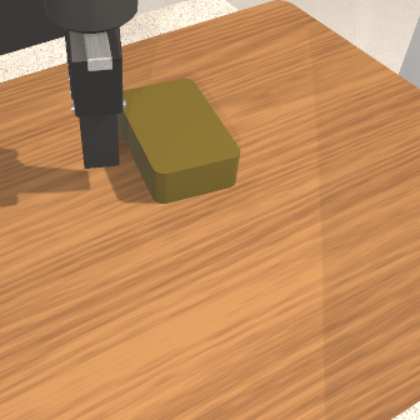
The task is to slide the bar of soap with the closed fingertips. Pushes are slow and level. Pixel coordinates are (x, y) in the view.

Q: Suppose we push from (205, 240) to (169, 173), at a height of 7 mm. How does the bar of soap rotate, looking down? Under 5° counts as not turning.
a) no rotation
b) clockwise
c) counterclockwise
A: b
